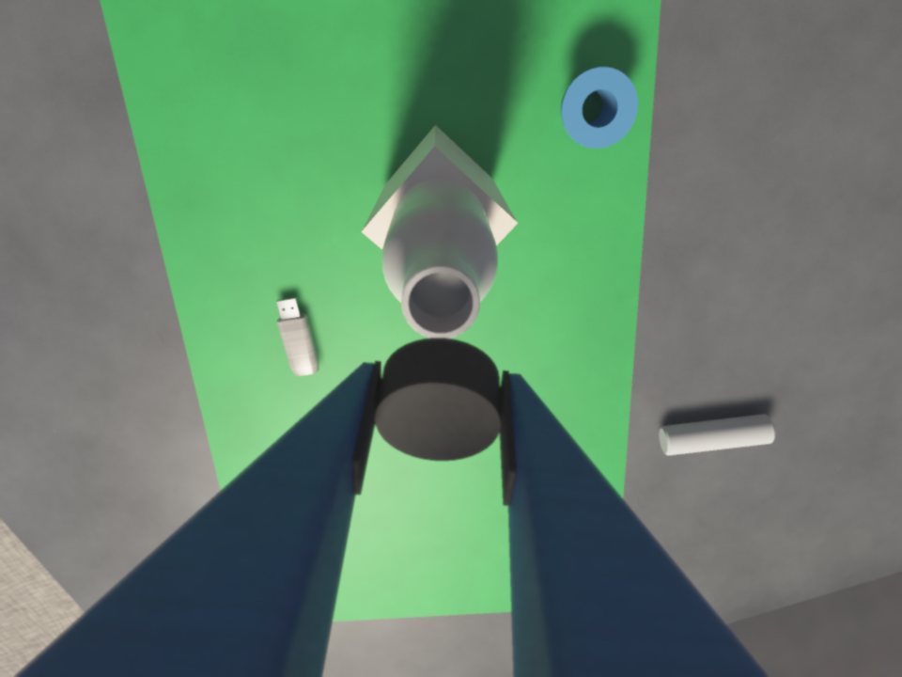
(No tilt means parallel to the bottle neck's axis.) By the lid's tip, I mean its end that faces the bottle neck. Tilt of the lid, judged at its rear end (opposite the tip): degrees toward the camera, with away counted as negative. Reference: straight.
-21°
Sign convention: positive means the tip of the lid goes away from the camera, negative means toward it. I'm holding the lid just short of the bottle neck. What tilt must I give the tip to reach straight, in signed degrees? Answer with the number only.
21
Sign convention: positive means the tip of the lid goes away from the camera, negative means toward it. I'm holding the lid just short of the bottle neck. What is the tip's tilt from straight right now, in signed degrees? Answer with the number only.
-21
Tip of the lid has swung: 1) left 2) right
2
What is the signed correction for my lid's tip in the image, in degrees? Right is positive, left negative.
-4°
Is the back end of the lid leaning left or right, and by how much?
Left, 4°
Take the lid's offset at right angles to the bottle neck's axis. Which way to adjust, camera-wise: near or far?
Near.
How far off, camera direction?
5.8 mm too far from the camera.
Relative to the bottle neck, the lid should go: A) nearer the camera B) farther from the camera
A
